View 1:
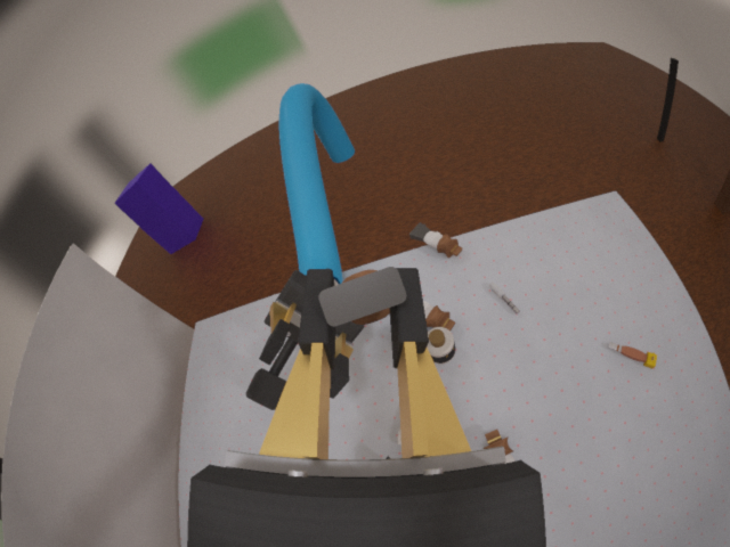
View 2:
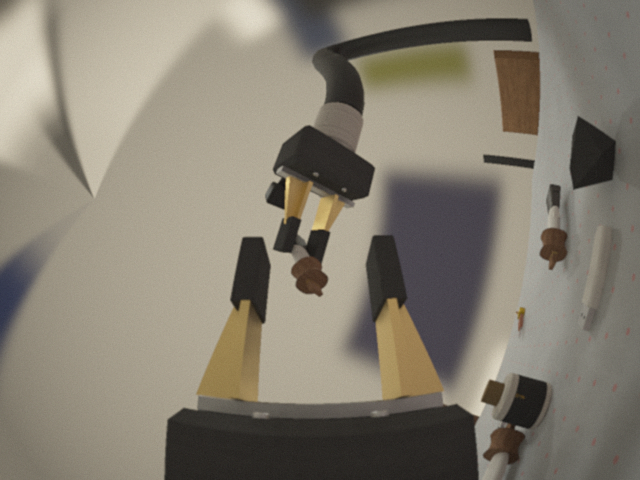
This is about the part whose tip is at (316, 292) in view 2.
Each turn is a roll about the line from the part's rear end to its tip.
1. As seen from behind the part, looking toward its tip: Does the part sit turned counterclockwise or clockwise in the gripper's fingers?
counterclockwise
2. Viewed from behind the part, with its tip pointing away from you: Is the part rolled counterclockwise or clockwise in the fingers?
counterclockwise
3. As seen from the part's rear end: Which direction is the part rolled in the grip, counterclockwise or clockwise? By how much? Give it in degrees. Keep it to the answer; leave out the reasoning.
counterclockwise, 19°
